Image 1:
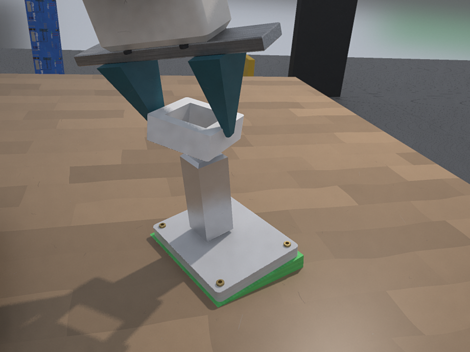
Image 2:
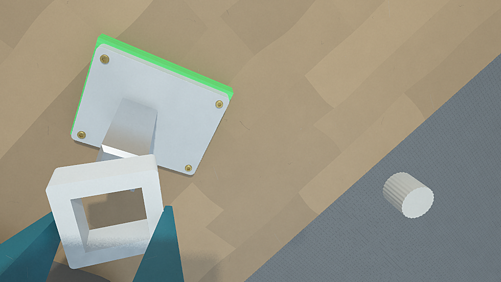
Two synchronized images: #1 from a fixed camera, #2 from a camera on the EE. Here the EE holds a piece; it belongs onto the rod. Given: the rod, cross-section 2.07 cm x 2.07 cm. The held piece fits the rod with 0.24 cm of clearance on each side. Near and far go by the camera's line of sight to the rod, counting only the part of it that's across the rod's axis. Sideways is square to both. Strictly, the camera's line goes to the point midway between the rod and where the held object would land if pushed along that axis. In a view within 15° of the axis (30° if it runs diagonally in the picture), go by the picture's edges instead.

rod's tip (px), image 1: x=203, y=153
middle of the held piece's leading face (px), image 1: x=195, y=139
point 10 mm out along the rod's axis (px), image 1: x=201, y=138
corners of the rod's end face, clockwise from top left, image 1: x=183, y=153, x=207, y=144, x=222, y=153, x=198, y=163
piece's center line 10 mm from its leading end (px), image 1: x=196, y=122
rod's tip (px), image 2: x=117, y=171
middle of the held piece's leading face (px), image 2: x=114, y=200
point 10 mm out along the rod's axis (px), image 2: x=113, y=185
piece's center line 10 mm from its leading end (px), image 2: x=113, y=213
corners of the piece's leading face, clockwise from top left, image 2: x=53, y=167, x=155, y=153, x=166, y=227, x=75, y=245
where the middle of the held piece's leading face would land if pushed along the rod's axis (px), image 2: x=120, y=183
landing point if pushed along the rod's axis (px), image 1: x=197, y=158
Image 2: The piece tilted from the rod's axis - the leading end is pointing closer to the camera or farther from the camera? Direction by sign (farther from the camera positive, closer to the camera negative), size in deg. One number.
9.2
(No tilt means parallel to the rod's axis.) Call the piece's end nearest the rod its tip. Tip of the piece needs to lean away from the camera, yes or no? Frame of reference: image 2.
No
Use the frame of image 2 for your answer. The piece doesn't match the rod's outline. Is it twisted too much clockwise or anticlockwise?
anticlockwise
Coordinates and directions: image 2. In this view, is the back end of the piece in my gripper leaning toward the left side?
No
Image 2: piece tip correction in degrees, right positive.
5.7
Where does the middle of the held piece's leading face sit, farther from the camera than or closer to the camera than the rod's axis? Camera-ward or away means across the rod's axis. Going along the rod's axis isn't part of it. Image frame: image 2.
farther
